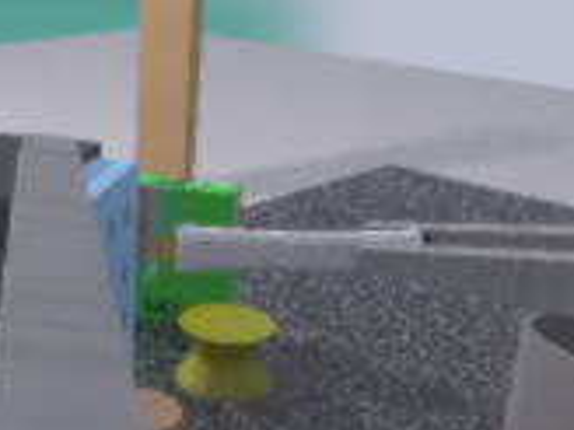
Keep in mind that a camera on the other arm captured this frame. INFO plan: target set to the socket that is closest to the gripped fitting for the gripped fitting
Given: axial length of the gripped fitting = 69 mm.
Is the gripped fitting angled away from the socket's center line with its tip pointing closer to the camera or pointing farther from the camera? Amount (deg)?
closer, 21°

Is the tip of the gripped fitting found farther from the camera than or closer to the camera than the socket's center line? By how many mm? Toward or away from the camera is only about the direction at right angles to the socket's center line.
Can't tell exactly from this view: probably between 3 mm closer and 12 mm farther. I'd look again from closer, or from another side.

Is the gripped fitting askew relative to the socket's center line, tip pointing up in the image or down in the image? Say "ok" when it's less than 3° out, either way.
down

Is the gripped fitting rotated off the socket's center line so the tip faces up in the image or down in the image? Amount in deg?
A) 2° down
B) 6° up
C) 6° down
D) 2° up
C

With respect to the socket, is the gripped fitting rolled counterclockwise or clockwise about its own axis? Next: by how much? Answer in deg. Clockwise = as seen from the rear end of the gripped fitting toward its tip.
Hard to tell from this view: somewhere between 49° clockwise and 16° counterclockwise. A closer look or another angle would help.
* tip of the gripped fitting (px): x=152, y=247
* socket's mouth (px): x=112, y=229
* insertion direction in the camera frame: [-0.93, -0.12, 0.34]
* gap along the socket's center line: 11 mm
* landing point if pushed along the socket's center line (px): x=112, y=242
